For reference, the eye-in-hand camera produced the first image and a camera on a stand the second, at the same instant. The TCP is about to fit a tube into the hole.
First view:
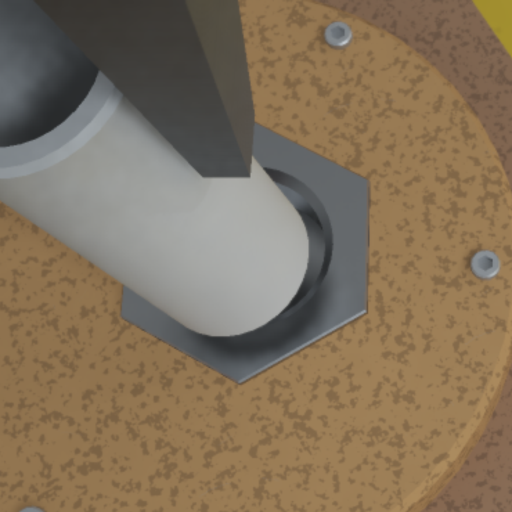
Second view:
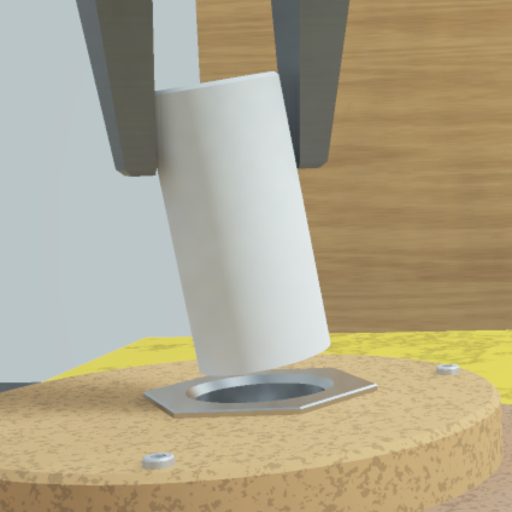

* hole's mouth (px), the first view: (245,246)
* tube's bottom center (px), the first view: (231,258)
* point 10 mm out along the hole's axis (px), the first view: (232,226)
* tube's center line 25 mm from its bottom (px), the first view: (170,203)
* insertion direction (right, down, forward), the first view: [0.04, 0.26, 0.97]
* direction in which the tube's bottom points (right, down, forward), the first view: [0.18, 0.26, 0.95]
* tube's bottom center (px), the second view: (265,356)
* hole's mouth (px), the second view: (260,387)
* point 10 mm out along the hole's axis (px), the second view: (258,347)
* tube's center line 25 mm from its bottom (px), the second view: (245,255)
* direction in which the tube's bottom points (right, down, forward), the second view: [0.16, 0.98, 0.15]
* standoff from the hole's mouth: 9 mm
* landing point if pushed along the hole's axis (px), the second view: (267,391)
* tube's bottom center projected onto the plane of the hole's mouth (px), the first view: (242,274)
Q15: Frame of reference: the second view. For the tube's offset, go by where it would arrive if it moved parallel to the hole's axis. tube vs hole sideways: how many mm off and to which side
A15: 2 mm, right
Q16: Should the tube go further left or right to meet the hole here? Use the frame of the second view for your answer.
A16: left
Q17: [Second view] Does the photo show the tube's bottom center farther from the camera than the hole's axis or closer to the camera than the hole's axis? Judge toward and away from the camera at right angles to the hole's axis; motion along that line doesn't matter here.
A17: closer
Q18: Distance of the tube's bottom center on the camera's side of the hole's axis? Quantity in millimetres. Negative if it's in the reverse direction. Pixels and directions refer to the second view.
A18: +6
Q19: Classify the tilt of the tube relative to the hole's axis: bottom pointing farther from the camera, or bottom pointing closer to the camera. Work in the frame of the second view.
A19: farther
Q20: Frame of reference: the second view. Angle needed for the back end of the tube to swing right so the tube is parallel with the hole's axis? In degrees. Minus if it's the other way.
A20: +8.2
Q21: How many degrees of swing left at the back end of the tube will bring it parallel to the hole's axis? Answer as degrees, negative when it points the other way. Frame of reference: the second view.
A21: -8.2
